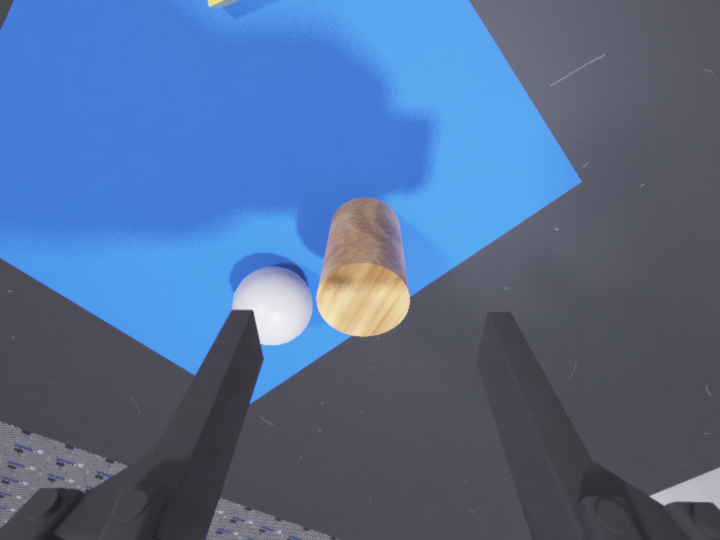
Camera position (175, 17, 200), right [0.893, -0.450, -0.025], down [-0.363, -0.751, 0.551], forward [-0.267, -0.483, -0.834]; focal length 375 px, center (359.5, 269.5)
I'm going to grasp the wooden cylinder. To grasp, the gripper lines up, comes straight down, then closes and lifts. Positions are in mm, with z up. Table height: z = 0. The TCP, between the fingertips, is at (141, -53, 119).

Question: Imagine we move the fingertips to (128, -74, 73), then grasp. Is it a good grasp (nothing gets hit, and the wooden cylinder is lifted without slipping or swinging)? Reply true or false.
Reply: false
